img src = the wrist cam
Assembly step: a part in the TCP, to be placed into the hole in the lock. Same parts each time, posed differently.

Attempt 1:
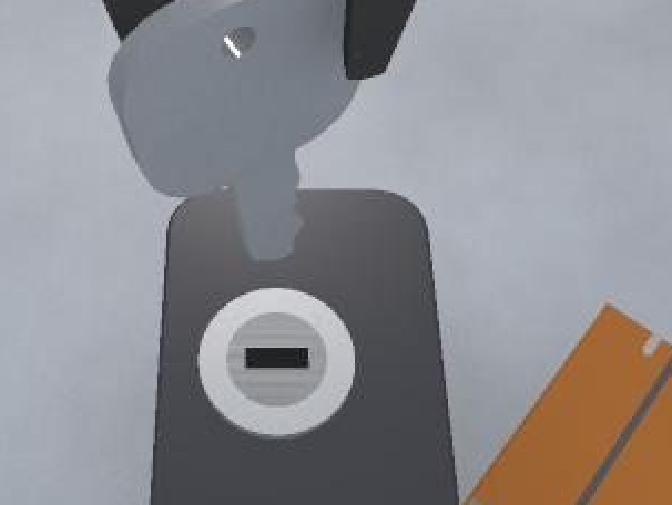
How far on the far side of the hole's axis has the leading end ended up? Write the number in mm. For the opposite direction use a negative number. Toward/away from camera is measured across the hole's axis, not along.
4

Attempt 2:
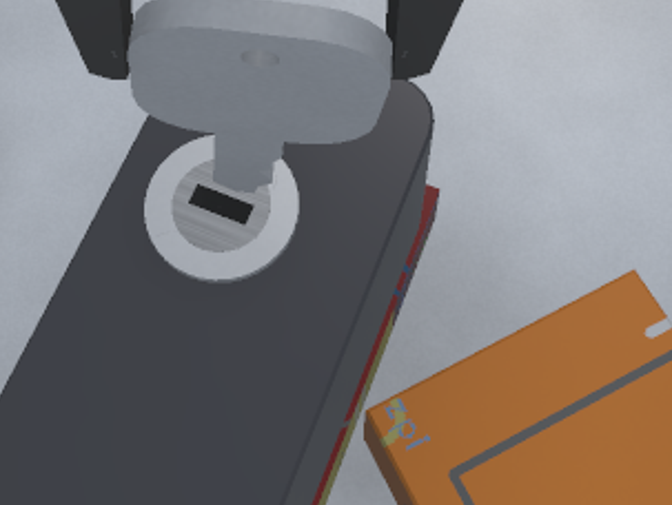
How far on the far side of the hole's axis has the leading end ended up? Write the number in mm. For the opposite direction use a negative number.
-3

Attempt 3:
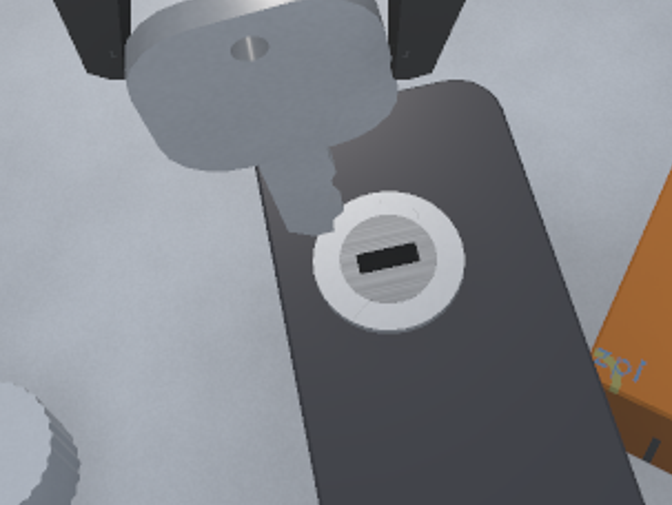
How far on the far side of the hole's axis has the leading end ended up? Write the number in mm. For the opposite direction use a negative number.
-4

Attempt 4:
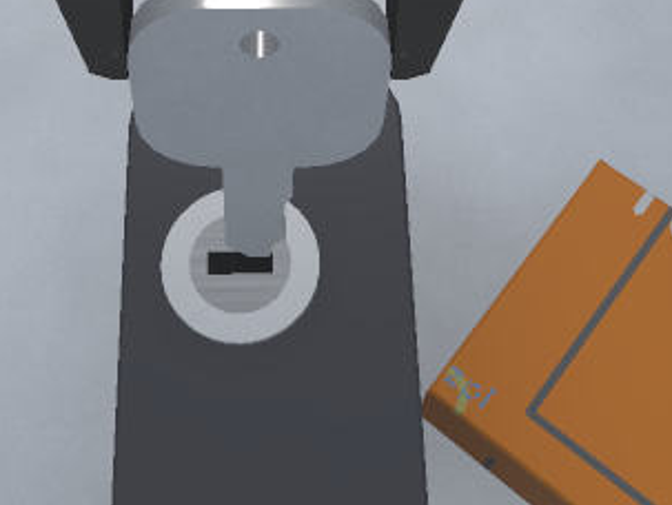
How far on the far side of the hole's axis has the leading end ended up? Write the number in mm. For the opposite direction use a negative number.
-2

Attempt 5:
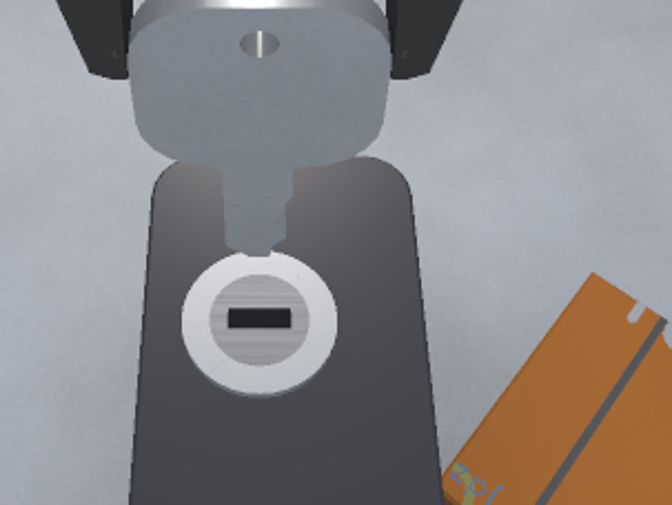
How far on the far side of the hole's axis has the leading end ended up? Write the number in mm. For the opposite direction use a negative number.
0

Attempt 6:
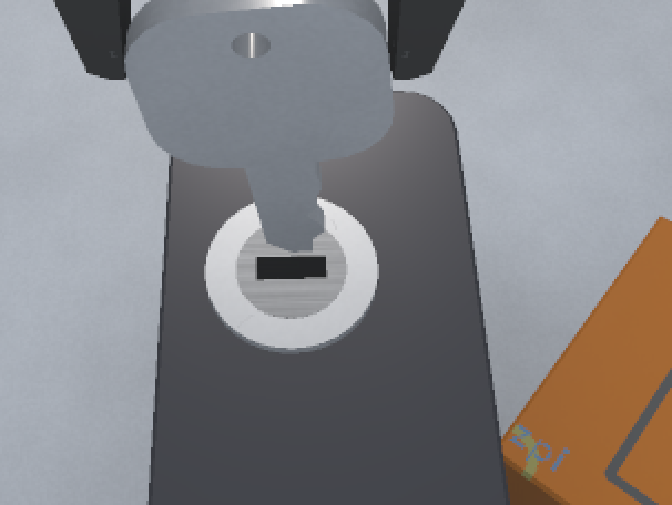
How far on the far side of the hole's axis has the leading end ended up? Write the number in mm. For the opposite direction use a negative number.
3

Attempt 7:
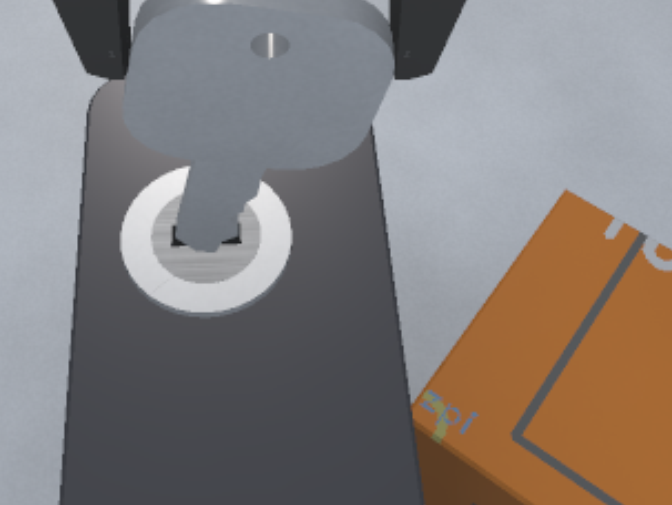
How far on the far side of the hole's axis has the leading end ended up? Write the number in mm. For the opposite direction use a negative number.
-2

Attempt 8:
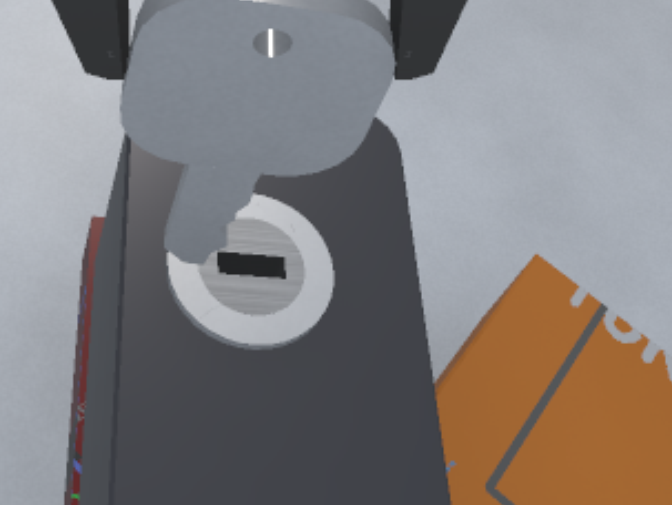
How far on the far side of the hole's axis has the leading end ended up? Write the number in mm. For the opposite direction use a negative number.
-3
